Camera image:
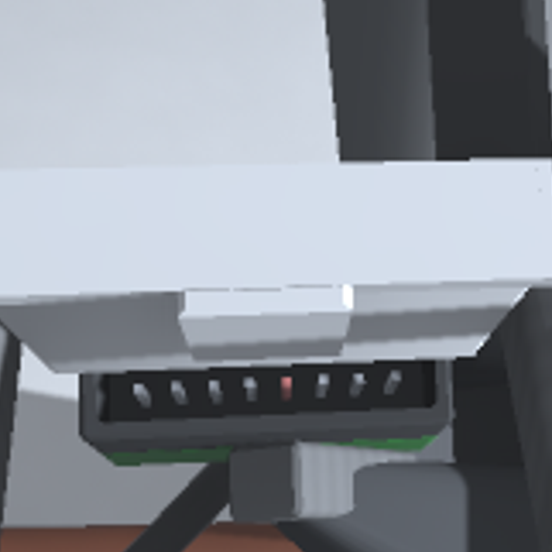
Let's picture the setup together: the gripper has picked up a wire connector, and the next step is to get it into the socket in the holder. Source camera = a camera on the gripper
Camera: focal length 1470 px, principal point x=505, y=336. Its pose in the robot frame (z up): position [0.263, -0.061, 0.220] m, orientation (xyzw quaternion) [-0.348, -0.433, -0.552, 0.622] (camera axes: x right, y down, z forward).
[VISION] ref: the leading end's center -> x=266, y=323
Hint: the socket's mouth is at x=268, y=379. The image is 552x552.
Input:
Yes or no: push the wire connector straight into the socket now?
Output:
Yes. It's lined up and straight, so push it straight in.
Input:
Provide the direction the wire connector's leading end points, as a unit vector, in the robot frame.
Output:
[0.02, 0.97, 0.24]
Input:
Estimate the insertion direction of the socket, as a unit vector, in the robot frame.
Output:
[0.02, 0.97, 0.24]
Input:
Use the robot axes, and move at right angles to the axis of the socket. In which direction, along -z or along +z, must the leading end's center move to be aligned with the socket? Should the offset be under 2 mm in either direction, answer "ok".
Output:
ok
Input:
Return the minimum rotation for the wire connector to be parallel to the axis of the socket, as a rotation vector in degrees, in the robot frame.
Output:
[0, 0, 0]
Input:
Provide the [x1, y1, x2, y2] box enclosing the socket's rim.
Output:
[94, 337, 437, 423]
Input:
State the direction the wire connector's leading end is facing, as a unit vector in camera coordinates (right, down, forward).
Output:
[-0.15, 0.17, 0.97]
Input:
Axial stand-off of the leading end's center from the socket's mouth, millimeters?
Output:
Hard to tell from nearly end-on: about 20 to 34 mm. A look from the side would help.
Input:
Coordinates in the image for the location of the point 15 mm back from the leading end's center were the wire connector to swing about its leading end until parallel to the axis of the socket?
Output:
x=264, y=274
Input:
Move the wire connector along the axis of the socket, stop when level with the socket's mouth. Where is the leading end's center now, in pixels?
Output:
x=268, y=379
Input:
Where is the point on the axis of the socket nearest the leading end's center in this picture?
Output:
x=266, y=323
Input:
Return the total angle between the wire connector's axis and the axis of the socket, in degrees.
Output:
0
